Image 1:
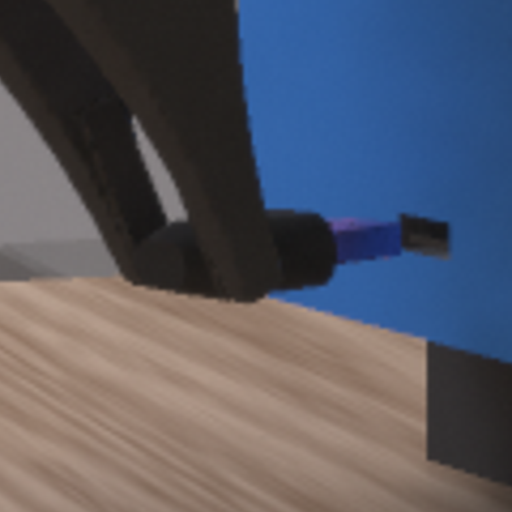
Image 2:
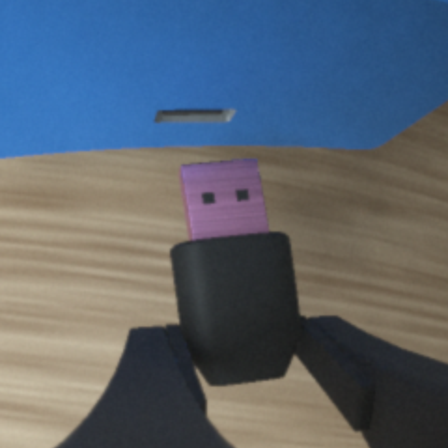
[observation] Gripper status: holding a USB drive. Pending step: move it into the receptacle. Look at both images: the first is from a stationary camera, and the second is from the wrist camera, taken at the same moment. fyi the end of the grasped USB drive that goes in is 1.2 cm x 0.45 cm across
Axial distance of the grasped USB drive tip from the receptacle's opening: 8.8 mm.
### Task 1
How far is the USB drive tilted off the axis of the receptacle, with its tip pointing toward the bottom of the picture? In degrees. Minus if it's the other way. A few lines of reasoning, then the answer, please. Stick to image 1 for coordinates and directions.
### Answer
Tip at (375, 236)
30 mm back along its center line: (183, 262)
If it were straight, that would be at (176, 253)
The difference has a component of 9.0 px toward the bottom of the picture
At about 7.47 px/mm, that's 9.0 / 7.47 = 1.2 mm
Its tail end leans asin(1.2 / 30) = 2° that way, so its tip points toward the top of the picture
Final answer: -2
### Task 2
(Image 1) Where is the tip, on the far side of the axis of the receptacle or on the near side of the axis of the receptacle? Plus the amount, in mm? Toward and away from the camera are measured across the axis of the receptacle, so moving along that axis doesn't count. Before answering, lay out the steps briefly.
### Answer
Image 1: tip at (375, 236), receptacle at (423, 236)
Image 2: tip at (216, 164), receptacle at (194, 115)
Let g be the gap along the axis, d the offset away from image 1's camera, and s the offset downward in image 1
s ≈ -0.5 mm
In image 1 it looks 6.2 mm out along the axis: 0.85 g + 0.53 d = 6.2
In image 2 it looks 2.4 mm across the axis (right is positive): -1.0 d - 0.06 s = 2.4
Solving: g = 8.8 mm, d = -2.4 mm
Final answer: near side, 2.4 mm
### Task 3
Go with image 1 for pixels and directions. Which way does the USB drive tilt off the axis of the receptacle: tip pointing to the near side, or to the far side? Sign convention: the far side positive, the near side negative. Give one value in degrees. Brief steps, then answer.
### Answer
Tip at (375, 236)
30 mm back along its center line: (183, 262)
If it were straight, that would be at (176, 253)
The difference has a component of 5.7 px to the near side
At about 3.64 px/mm, that's 5.7 / 3.64 = 1.6 mm
Its tail end leans asin(1.6 / 30) = 3° that way, so its tip points to the far side
Final answer: 3
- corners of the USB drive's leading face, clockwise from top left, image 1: (348, 217), (401, 222), (403, 255), (350, 250)
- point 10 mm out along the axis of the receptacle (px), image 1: (358, 242)
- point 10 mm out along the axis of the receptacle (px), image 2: (202, 174)
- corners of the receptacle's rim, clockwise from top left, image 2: (157, 110), (237, 109), (229, 121), (153, 122)
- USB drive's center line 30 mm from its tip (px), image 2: (244, 357)
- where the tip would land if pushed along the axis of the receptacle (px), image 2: (209, 113)
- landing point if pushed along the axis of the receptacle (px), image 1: (433, 231)
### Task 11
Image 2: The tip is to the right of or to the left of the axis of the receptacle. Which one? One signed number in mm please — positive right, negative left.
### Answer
2.4
